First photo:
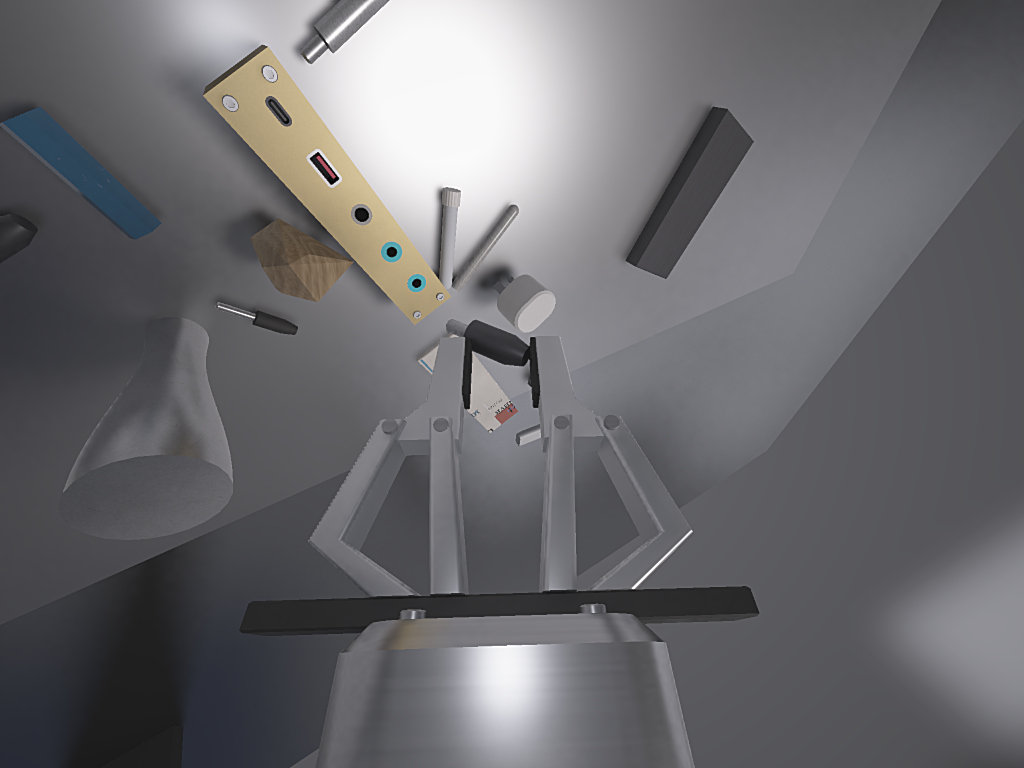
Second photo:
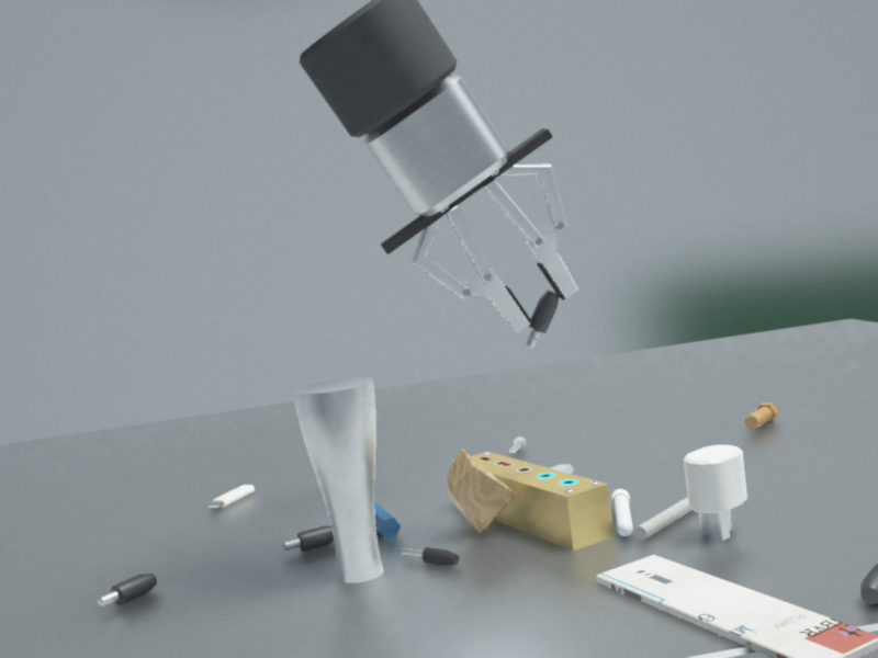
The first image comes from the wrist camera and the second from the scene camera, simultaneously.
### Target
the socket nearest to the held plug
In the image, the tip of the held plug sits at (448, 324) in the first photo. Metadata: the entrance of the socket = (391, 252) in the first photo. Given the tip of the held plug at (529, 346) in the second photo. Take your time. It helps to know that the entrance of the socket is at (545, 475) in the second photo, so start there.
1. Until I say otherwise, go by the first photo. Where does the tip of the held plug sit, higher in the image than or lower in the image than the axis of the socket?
Higher
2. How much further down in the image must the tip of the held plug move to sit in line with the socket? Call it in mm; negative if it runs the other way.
+1.3
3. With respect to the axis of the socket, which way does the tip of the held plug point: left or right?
Left
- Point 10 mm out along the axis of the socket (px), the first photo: (397, 259)
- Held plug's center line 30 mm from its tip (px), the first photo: (514, 351)
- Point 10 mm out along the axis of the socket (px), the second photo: (543, 459)
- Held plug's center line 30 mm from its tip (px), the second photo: (549, 300)
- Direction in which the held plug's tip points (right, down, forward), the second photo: [-0.39, 0.91, 0.12]
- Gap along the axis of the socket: 79.2 mm
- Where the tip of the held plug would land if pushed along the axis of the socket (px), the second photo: (545, 475)
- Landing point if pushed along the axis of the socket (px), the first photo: (391, 249)
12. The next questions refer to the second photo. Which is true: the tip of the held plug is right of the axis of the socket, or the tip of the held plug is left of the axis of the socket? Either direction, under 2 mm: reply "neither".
neither
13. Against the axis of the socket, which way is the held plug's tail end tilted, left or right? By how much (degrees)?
Right, 31 degrees
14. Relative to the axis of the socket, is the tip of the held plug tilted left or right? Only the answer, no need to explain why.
Left
